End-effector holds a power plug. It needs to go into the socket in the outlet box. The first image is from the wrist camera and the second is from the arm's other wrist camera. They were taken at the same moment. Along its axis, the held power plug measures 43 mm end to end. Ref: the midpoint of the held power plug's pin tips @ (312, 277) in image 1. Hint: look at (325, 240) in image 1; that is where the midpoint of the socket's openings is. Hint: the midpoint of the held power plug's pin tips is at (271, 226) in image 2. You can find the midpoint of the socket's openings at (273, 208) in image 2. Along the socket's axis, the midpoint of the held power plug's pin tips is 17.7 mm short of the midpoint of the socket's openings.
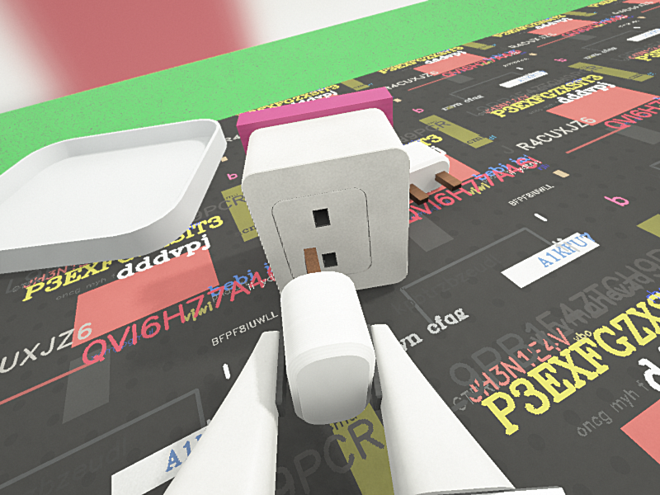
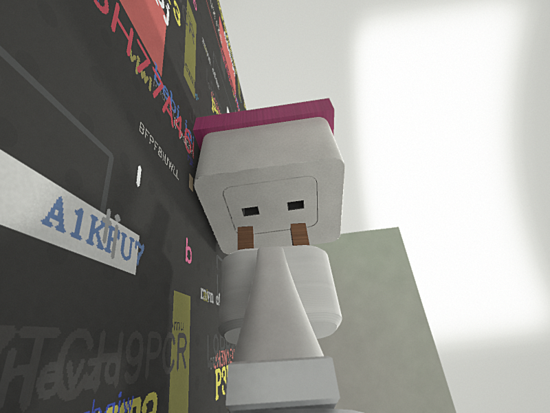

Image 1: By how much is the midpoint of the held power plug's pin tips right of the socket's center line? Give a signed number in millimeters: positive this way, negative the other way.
-7

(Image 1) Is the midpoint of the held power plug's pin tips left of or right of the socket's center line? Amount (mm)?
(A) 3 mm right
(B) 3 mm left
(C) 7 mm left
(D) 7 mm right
C

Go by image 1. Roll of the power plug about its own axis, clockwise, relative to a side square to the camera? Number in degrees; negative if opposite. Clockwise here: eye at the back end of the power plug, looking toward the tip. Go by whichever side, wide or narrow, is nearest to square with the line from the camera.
4

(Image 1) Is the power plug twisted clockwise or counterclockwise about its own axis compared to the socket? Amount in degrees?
clockwise, 7°

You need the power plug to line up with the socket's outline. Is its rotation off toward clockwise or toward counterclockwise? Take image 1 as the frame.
It's off toward clockwise.

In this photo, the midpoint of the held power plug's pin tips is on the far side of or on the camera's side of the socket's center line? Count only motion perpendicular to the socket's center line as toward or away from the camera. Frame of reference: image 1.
far side

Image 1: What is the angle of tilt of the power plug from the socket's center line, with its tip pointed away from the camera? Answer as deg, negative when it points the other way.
1

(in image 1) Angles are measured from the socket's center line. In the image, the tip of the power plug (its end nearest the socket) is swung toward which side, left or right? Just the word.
left

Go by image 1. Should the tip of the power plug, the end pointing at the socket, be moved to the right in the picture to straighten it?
Yes
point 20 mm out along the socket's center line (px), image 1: (331, 277)
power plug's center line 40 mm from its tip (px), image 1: (331, 382)
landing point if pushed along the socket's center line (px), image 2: (269, 198)
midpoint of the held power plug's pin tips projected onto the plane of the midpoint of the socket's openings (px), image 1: (309, 244)

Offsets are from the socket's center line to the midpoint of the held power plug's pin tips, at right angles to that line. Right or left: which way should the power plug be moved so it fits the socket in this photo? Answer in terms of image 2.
right

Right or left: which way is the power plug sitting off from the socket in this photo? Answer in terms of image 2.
left
